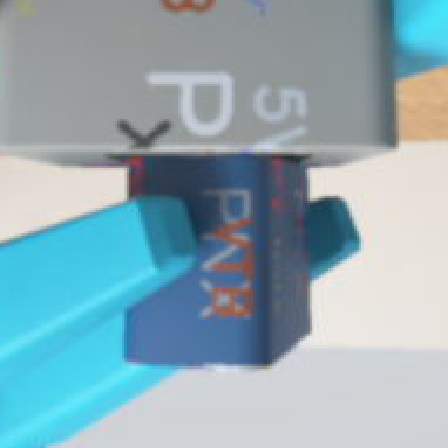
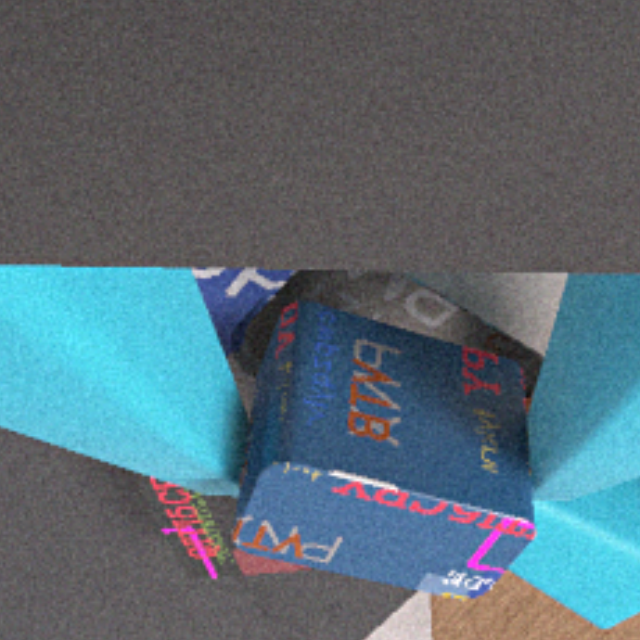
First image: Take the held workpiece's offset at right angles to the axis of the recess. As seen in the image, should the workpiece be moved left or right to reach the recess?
Left

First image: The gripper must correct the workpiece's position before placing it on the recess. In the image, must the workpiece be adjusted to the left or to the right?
To the left

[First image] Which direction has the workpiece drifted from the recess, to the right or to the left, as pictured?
It has drifted to the right.
